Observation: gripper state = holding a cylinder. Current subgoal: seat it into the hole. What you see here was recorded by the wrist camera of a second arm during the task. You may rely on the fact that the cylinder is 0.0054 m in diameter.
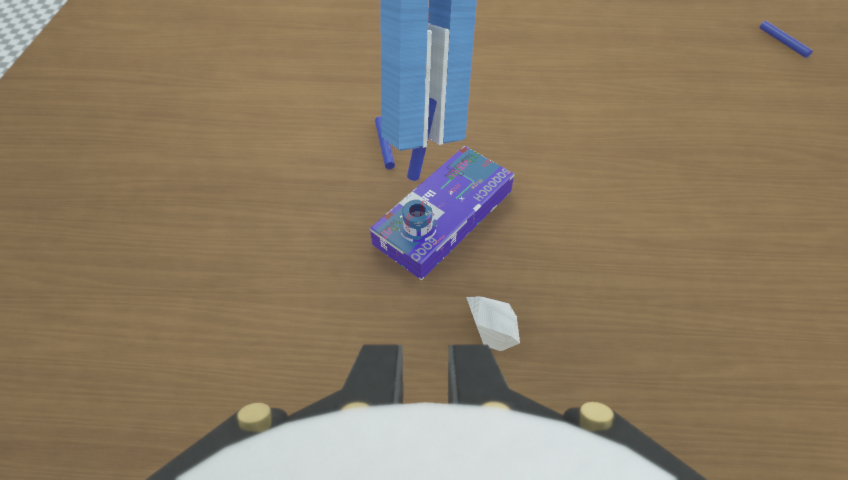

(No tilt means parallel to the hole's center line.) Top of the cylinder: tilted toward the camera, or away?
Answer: Away

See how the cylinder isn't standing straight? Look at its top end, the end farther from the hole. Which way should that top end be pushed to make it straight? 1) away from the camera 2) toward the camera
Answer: 2

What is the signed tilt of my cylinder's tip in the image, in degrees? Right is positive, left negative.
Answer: -12°

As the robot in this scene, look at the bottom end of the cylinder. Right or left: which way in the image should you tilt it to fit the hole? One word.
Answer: right

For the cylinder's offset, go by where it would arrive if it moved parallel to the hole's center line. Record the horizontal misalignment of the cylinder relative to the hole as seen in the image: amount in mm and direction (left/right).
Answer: 1 mm left

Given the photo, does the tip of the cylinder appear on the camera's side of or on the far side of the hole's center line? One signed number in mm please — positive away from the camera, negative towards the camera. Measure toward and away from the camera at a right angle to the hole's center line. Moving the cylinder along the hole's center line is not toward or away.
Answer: +9
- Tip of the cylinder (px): (413, 176)
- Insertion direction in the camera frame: [0.01, 0.58, 0.81]
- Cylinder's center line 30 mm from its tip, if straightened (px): (410, 122)
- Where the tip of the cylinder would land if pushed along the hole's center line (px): (414, 194)
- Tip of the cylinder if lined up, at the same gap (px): (416, 192)
